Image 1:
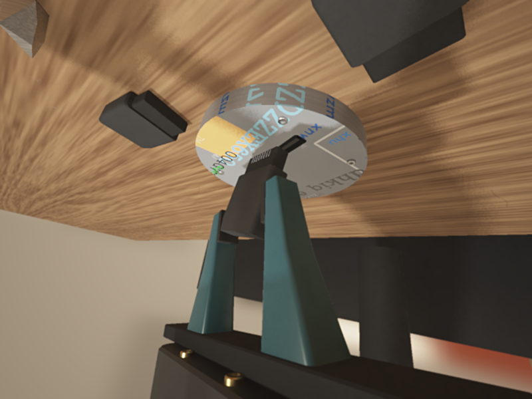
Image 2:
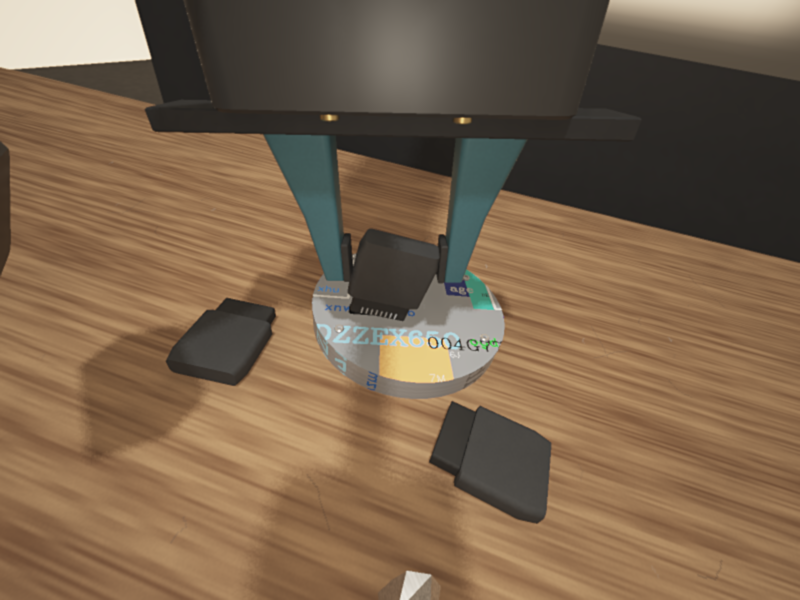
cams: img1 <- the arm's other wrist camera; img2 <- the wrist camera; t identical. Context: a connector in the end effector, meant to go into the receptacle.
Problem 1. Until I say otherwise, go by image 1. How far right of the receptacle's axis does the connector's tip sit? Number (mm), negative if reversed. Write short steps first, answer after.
Tip at (267, 156), receptacle at (285, 148)
Gap along the axis ≈ 8.5 mm
Pushed straight in, it lands at (270, 141)
Its miss has a component of 15.9 px left
Scale that way ≈ 2.02 px/mm
Offset = 15.9 / 2.02 = 7.9 mm
Final answer: -7.9
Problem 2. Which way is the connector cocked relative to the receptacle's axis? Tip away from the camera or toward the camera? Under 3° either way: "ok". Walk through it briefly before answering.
If it were straight, the connector would be seen about 58° from end-on
It's seen about 62° from end-on
Its tail end leans 62 - 58 = 4° away from the camera, so its tip points toward the camera
Final answer: Toward
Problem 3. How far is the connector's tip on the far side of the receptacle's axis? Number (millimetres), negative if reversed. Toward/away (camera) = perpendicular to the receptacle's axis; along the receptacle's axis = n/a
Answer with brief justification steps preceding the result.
Image 1: tip at (267, 156), receptacle at (285, 148)
Image 2: tip at (378, 310), receptacle at (375, 310)
Let g be the gap along the axis, d the offset away from image 1's camera, and s the offset to the right in image 1
s ≈ -7.9 mm
In image 1 it looks 4.3 mm out along the axis: 0.82 g + 0.57 d + 0.02 s = 4.3
In image 2 it looks 1.2 mm across the axis (right is positive): 0.8 d - 0.59 s = 1.2
Solving: g = 8.4 mm, d = -4.3 mm
Final answer: -4.3
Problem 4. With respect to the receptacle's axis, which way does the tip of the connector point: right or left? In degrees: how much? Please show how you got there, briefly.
Tip at (267, 156)
30 mm back along its center line: (247, 215)
If it were straight, that would be at (258, 216)
The difference has a component of 11.7 px left
At about 2.35 px/mm, that's 11.7 / 2.35 = 5.0 mm
Its tail end leans asin(5.0 / 30) = 10° that way, so its tip points right
Final answer: Right, 10°
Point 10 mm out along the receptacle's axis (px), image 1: (283, 165)
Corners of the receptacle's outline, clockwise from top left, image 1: (265, 155), (295, 133), (307, 141), (276, 160)
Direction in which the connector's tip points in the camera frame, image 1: [0.30, -0.90, 0.31]
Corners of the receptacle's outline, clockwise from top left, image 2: (349, 303), (400, 306), (401, 317), (348, 313)
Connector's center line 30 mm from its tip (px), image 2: (396, 261)
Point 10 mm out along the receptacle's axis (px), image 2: (377, 294)
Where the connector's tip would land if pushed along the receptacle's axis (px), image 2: (376, 324)
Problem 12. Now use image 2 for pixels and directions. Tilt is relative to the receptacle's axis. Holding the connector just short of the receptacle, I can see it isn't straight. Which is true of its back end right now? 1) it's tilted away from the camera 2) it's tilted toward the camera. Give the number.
2
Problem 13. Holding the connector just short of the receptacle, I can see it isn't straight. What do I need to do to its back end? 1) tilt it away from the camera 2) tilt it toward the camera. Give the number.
1
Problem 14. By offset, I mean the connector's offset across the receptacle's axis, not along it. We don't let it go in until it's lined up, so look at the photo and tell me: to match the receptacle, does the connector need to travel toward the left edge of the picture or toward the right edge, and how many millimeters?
Toward the left edge, 1.2 mm
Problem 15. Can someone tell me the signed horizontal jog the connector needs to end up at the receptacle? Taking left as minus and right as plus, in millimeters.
-1.2 mm
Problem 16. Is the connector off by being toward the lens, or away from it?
Toward the lens, 8.9 mm.
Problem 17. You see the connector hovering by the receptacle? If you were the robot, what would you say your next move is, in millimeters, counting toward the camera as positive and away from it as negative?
-8.9 mm
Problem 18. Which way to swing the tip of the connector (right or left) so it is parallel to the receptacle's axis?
Right
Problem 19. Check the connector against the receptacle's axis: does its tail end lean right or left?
Right
